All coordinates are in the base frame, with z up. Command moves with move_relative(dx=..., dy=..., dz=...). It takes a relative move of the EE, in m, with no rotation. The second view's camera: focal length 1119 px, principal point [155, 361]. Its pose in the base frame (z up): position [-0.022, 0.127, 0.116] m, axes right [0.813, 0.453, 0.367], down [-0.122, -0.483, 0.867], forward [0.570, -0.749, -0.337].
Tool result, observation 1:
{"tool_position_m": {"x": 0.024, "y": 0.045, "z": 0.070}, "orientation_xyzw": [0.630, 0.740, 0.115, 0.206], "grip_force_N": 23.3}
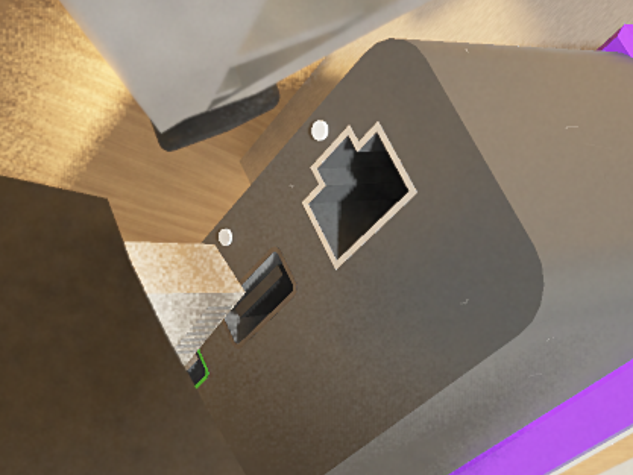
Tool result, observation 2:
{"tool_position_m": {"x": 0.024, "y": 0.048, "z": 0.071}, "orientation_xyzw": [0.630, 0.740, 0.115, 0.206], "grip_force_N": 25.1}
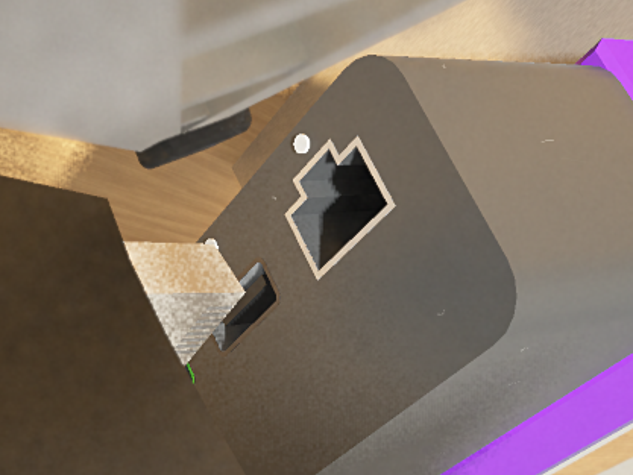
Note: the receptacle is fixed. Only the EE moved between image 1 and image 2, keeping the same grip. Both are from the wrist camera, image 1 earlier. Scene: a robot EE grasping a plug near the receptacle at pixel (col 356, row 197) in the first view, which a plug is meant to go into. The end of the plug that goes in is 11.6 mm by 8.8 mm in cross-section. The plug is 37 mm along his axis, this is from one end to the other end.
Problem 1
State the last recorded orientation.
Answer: [0.630, 0.740, 0.115, 0.206]
